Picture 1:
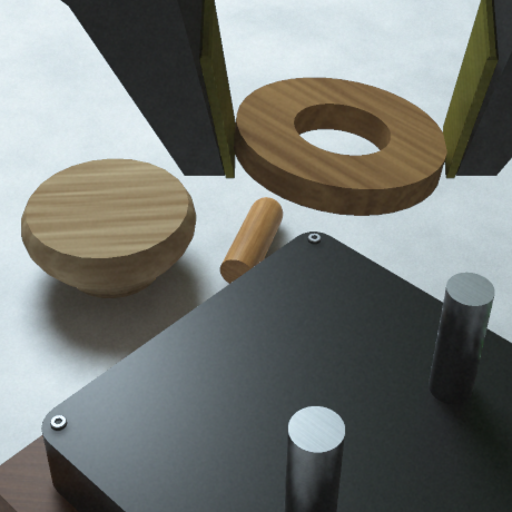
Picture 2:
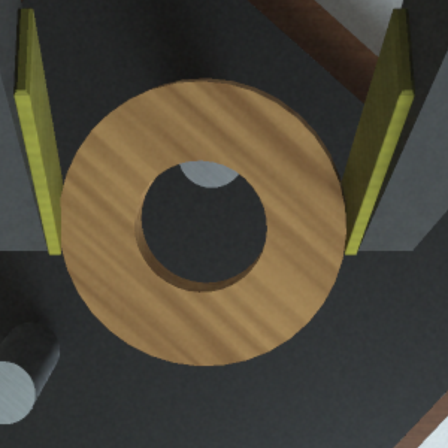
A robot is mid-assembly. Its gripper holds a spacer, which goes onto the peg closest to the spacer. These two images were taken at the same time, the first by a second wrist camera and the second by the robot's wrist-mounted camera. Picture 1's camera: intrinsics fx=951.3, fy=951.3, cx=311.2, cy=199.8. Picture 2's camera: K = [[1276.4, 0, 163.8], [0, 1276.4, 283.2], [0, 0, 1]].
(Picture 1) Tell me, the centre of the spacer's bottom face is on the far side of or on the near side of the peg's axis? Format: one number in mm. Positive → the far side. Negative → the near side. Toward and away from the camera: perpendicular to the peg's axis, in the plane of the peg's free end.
3.8
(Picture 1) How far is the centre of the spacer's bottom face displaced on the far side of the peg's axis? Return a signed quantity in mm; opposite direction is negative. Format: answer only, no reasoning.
3.8
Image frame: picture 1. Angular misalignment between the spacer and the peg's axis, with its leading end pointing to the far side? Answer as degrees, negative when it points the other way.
-4
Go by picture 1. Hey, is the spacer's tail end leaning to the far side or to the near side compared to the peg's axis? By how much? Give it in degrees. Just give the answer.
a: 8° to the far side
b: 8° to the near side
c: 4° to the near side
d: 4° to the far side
d
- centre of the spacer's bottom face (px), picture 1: (337, 154)
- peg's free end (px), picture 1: (316, 428)
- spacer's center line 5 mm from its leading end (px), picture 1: (342, 130)
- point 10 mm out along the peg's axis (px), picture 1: (318, 399)
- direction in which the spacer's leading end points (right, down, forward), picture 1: [-0.15, 0.81, 0.56]
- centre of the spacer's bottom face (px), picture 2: (205, 219)
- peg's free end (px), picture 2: (211, 153)
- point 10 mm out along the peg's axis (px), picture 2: (211, 157)
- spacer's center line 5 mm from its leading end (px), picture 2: (200, 226)
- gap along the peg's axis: 71.3 mm
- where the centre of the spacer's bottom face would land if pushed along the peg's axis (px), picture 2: (210, 174)
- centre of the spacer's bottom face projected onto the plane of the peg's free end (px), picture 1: (317, 415)
